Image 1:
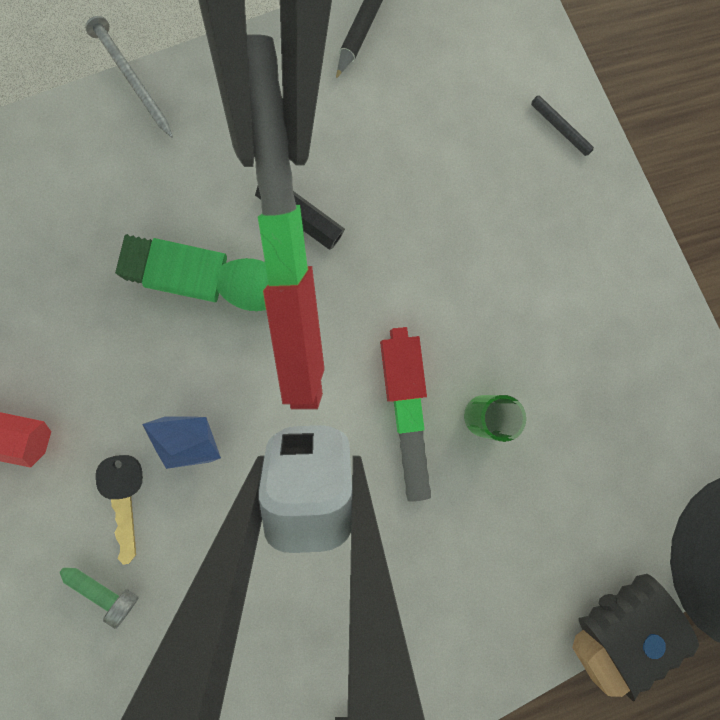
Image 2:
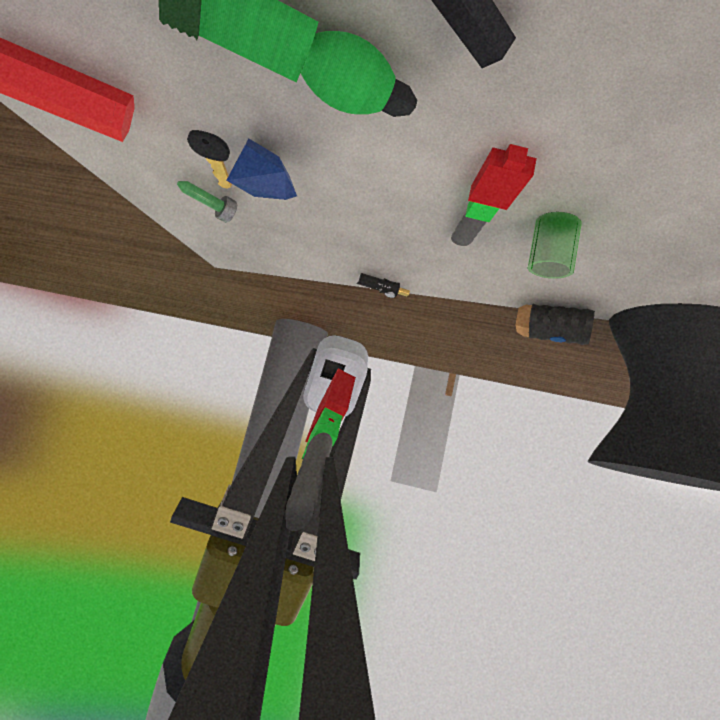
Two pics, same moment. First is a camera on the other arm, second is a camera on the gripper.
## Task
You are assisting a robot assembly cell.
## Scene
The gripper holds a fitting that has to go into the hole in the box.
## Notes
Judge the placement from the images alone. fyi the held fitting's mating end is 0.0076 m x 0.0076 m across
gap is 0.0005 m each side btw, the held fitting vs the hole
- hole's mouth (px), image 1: x=297, y=443
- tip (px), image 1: x=307, y=402
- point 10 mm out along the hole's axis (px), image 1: x=294, y=415
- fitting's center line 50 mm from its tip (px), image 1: x=280, y=215
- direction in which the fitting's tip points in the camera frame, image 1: [0.07, 0.89, 0.44]
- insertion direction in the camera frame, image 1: [0.00, 0.86, 0.52]
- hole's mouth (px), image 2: x=332, y=370
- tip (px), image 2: x=338, y=386
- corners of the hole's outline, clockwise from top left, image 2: x=326, y=359, x=344, y=365, x=339, y=381, x=320, y=376
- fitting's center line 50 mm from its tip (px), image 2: x=319, y=446
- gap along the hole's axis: 13.9 mm
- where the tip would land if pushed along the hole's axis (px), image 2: x=341, y=371
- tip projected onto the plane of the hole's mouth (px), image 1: x=309, y=441

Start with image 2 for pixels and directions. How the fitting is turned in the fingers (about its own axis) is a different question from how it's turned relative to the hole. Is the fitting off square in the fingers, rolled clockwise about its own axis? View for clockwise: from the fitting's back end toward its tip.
yes

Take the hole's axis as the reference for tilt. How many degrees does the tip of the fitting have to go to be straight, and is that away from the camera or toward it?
5°, toward the camera

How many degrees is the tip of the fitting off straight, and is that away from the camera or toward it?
5°, away from the camera

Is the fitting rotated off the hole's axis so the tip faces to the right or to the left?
right

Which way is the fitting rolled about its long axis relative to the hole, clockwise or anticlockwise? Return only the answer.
clockwise

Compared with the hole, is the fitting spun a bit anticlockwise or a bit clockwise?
clockwise

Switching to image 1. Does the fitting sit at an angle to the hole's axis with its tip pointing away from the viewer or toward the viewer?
toward

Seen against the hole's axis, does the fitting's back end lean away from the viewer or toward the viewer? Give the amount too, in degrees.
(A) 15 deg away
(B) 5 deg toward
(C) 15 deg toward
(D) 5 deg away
D

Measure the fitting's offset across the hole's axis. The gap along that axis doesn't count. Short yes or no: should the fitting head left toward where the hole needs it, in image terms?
Yes

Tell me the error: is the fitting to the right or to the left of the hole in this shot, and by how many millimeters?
To the right, 3.6 millimeters
